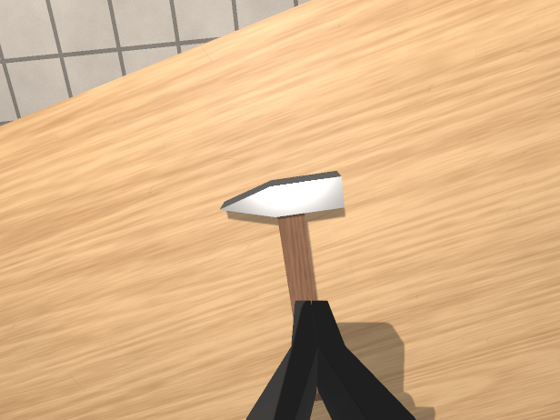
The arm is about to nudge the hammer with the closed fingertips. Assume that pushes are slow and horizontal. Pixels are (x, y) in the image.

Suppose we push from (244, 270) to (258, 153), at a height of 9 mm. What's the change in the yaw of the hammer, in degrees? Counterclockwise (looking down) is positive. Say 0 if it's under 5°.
-52

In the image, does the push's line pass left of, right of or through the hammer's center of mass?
Left of it

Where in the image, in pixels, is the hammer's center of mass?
(294, 209)

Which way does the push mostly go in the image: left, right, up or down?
up
